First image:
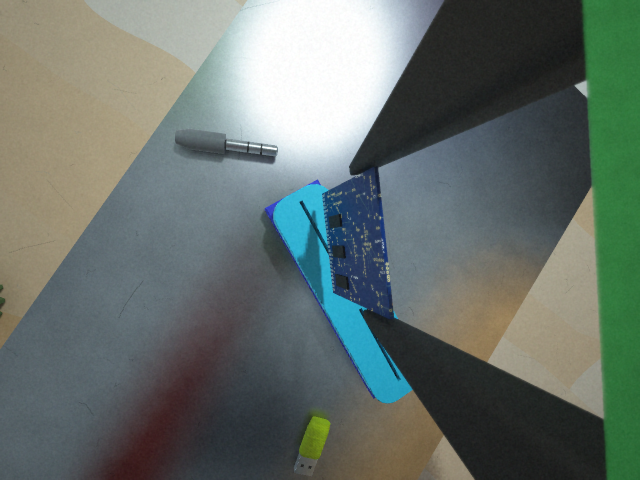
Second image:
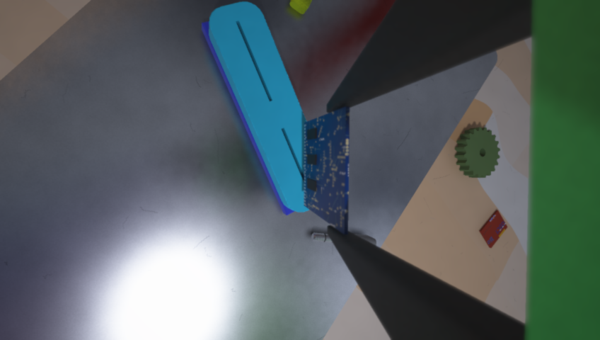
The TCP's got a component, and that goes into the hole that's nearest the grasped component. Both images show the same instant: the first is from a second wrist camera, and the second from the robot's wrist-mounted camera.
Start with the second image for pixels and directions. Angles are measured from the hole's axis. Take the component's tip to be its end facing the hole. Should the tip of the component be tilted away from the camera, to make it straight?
No

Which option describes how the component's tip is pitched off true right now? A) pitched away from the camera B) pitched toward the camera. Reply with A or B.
A

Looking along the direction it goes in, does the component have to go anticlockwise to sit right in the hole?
Yes

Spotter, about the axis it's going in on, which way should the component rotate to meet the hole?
Counterclockwise

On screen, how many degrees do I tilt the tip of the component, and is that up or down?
3°, down

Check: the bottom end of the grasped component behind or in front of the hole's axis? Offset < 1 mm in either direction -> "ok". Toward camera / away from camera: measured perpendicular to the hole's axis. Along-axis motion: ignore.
ok
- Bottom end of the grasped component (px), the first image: (328, 243)
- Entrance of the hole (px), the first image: (323, 242)
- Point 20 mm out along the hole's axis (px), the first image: (331, 244)
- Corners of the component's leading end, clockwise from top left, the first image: (321, 195), (324, 194), (335, 291), (332, 291)
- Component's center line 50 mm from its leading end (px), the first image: (370, 243)
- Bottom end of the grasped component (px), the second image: (305, 164)
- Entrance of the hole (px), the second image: (297, 164)
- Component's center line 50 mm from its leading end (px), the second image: (336, 169)
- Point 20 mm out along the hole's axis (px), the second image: (309, 164)
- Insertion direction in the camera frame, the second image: [-0.34, -0.01, 0.94]
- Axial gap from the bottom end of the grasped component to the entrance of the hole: 13.7 mm
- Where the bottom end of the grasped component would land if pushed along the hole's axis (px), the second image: (297, 164)
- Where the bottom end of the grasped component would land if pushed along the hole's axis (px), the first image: (323, 241)
